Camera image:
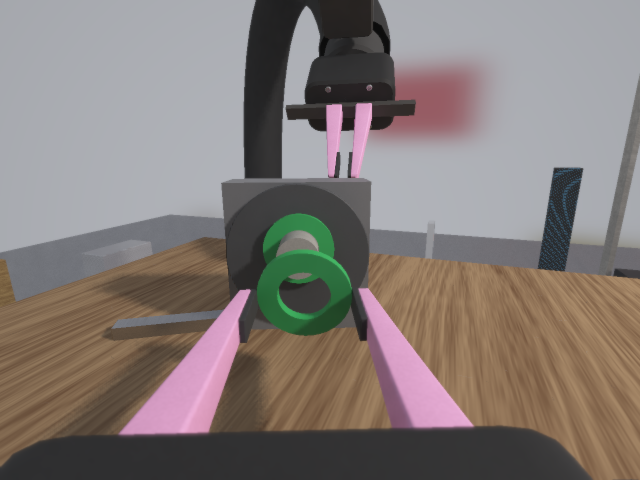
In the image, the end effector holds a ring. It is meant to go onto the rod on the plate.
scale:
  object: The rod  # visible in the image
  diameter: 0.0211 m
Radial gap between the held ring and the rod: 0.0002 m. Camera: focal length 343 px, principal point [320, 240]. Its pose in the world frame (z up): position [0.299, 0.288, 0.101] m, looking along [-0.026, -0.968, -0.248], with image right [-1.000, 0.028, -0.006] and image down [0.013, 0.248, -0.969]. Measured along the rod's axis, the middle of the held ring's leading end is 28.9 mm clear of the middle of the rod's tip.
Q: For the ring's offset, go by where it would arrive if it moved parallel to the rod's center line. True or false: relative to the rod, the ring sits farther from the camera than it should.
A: True
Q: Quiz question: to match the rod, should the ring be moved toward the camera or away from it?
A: Toward it
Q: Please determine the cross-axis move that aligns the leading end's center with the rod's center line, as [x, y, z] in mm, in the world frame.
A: [3.8, 0.0, 4.8]
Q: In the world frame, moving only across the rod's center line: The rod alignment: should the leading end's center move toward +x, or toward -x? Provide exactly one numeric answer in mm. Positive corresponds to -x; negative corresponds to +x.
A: -3.8
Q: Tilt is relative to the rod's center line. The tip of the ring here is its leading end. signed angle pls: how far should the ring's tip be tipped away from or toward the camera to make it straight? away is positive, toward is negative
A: +8.2°
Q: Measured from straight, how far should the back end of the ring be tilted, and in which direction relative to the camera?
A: 8.2°, toward the camera
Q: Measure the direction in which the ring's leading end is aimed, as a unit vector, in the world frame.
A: [-0.07, -0.99, 0.14]
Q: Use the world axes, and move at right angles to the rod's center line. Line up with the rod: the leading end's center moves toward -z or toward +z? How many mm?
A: +z, 4.8 mm
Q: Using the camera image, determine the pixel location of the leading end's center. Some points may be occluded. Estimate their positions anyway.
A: [304, 291]
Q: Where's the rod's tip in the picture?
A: [297, 259]
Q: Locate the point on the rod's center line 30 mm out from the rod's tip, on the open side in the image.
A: [295, 281]
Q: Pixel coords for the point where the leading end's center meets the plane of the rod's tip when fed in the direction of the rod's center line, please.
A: [305, 268]
